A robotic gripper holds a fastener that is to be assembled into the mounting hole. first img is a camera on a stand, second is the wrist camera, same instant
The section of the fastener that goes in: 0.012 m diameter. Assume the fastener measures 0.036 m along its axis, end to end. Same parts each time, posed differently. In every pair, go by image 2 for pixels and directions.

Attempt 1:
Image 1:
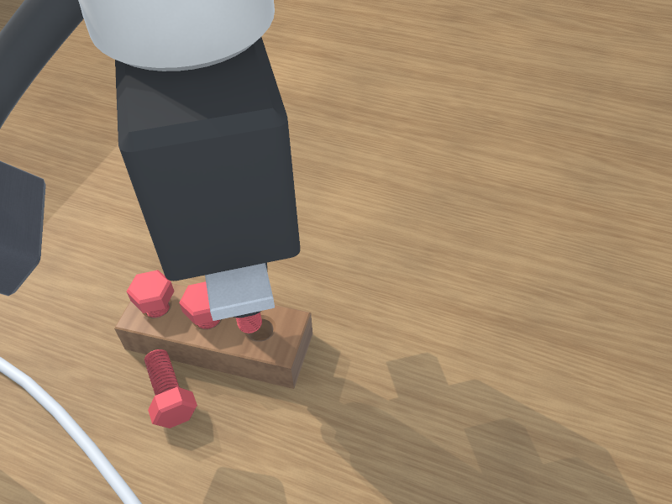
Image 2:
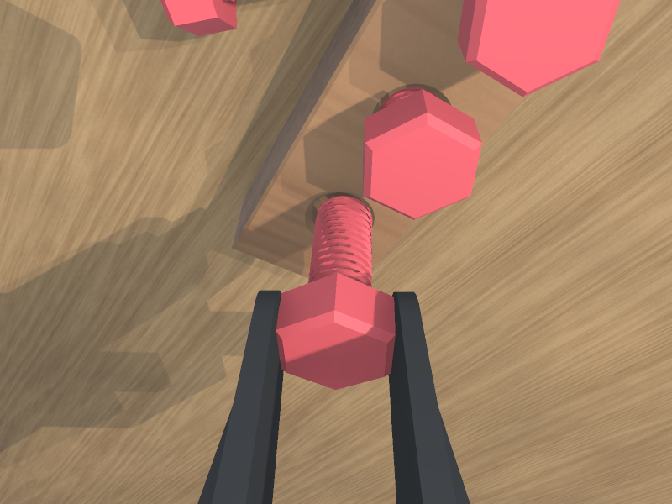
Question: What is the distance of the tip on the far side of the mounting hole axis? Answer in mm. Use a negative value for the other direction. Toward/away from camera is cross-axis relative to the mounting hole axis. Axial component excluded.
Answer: -4.4

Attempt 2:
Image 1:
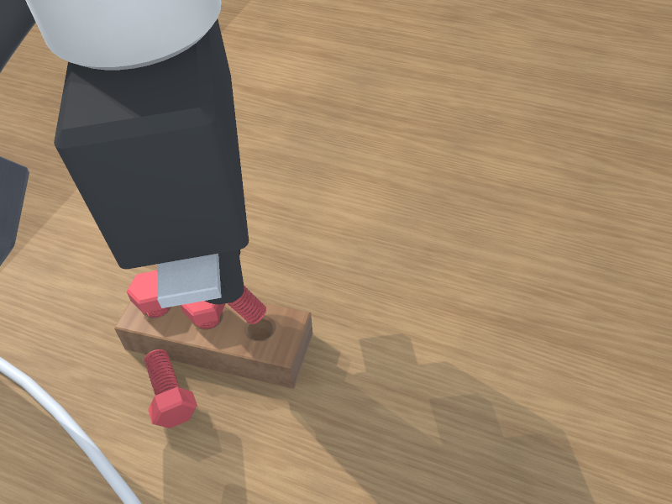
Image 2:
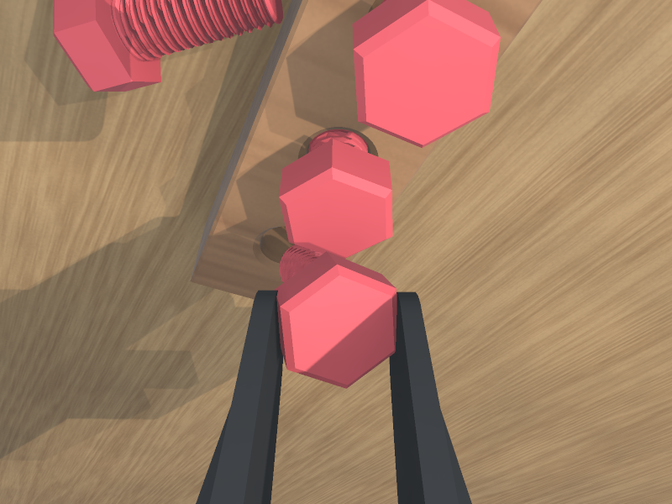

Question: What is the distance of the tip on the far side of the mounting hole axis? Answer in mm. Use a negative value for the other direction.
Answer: -0.8

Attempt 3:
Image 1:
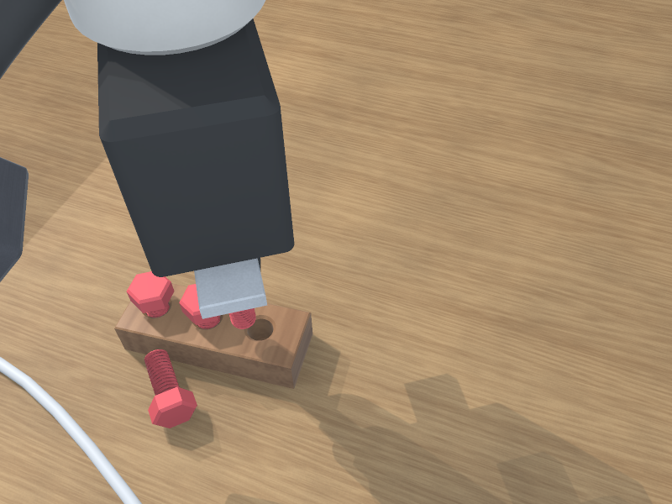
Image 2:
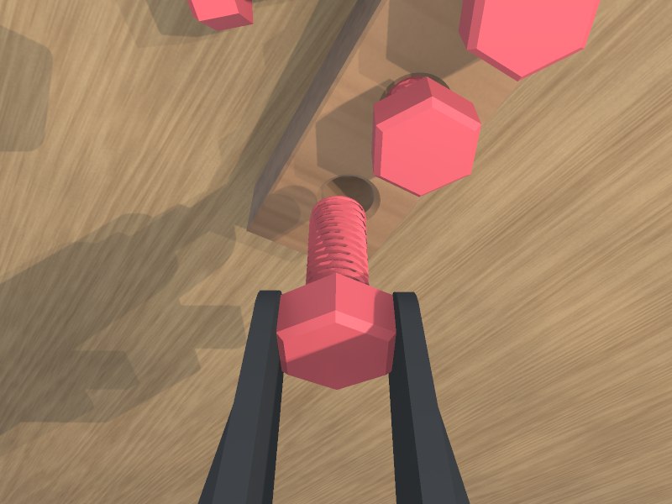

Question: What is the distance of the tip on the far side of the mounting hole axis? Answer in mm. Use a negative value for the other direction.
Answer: -6.8

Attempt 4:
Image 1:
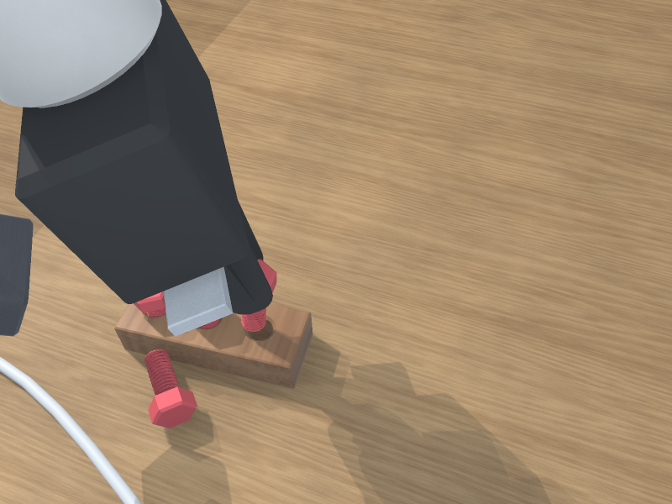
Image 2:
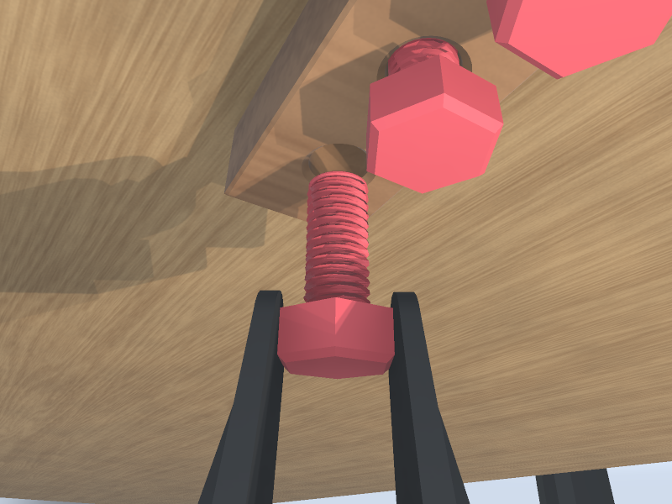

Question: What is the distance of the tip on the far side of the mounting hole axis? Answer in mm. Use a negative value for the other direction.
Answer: -2.4

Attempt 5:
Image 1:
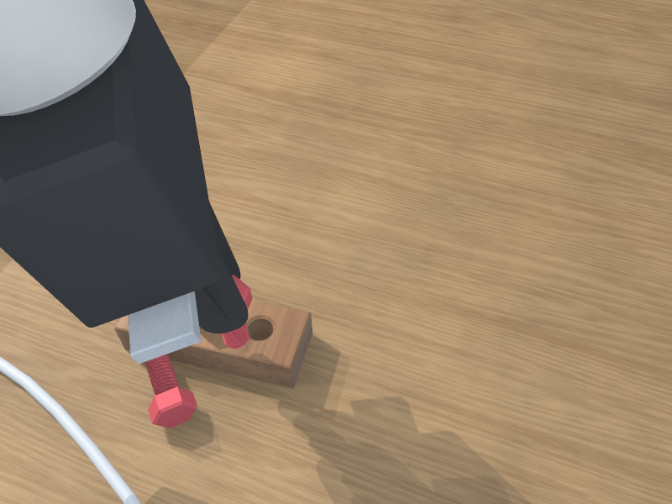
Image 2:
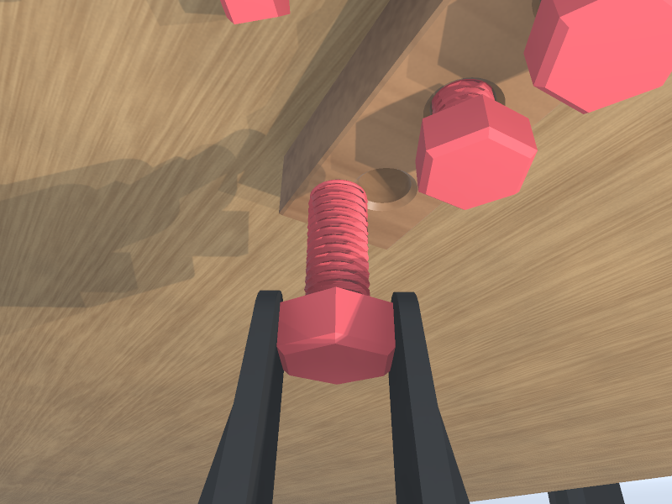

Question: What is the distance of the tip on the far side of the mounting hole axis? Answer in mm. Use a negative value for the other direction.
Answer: -12.3

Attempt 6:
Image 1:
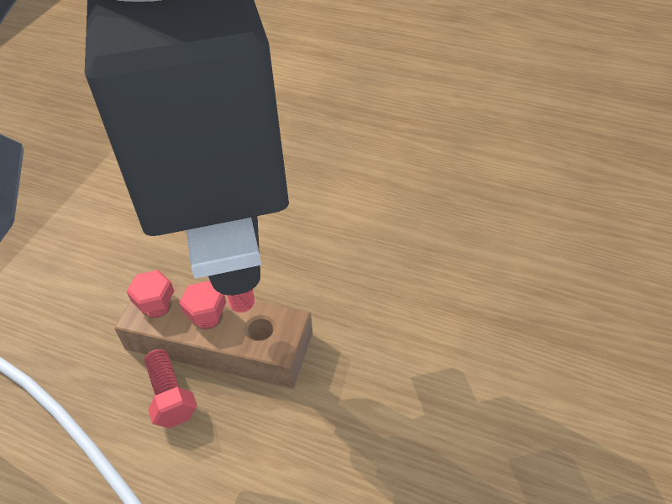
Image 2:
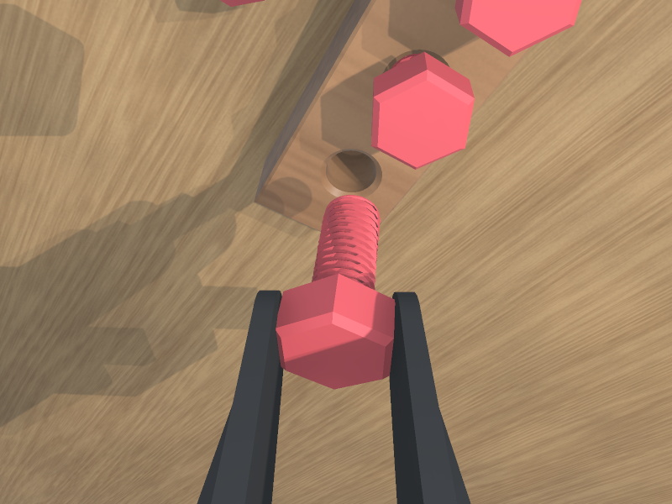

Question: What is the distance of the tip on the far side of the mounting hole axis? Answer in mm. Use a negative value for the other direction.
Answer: -5.9
